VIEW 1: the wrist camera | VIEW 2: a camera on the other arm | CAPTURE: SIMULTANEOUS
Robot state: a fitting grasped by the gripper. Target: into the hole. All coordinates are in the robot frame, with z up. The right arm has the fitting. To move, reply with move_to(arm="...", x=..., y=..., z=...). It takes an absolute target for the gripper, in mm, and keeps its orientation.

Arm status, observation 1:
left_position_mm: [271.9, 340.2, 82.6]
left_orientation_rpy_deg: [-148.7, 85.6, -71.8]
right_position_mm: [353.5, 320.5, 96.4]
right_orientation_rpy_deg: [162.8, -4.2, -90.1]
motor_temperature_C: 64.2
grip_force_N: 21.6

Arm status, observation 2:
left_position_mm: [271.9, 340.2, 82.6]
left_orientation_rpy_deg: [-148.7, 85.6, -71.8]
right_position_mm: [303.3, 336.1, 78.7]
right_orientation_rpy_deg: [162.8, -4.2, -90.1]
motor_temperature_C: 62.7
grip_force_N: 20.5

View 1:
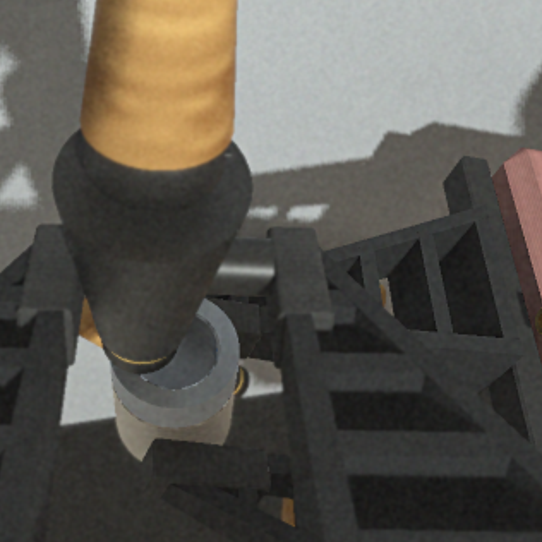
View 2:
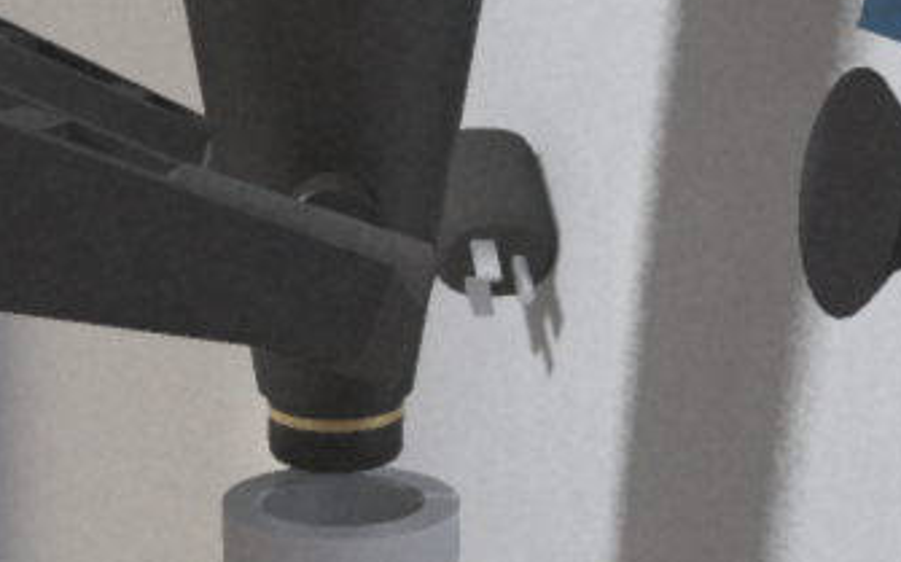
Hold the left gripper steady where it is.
move_to(arm="left", x=271.9, y=340.2, z=82.6)
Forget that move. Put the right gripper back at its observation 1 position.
move_to(arm="right", x=353.5, y=320.5, z=96.4)
